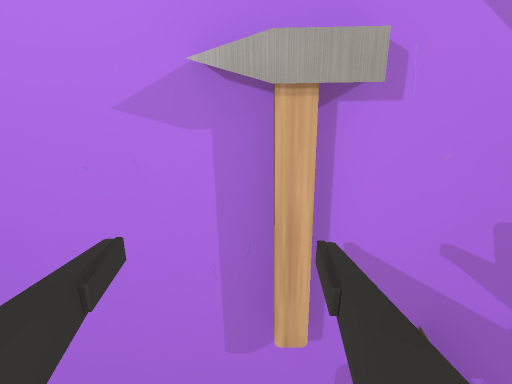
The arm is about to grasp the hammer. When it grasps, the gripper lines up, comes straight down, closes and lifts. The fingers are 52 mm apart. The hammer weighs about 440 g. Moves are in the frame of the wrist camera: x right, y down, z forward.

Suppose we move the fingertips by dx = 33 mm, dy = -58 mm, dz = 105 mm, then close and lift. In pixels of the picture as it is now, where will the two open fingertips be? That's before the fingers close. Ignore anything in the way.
[250, 118] and [341, 119]

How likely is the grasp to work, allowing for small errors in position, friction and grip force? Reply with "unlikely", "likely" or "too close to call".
likely

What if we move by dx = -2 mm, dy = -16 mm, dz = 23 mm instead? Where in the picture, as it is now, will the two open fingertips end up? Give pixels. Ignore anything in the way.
[143, 190] and [297, 192]

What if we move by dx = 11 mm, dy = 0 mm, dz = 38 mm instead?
[191, 232] and [327, 234]

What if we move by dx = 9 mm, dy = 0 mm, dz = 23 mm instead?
[176, 237] and [329, 239]
